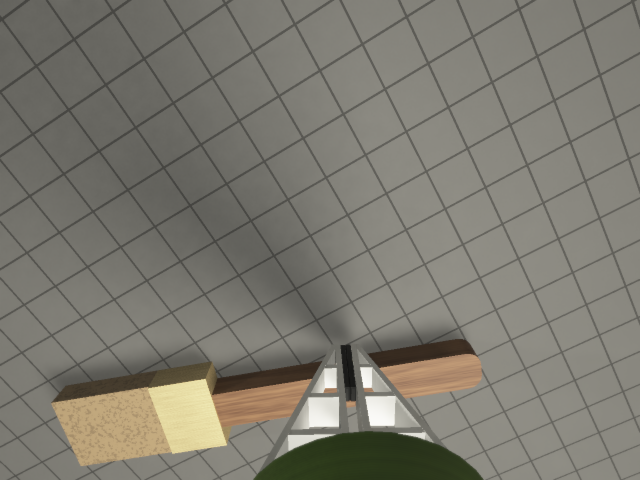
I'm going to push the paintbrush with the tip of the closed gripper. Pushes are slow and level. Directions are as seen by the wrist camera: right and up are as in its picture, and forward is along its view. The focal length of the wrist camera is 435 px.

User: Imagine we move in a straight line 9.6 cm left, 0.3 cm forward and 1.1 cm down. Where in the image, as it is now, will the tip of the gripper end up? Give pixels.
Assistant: (128, 373)

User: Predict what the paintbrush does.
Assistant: It slides along with almost no turn.

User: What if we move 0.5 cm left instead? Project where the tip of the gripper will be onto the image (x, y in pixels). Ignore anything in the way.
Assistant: (333, 350)

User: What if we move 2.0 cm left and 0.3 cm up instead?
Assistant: (298, 343)
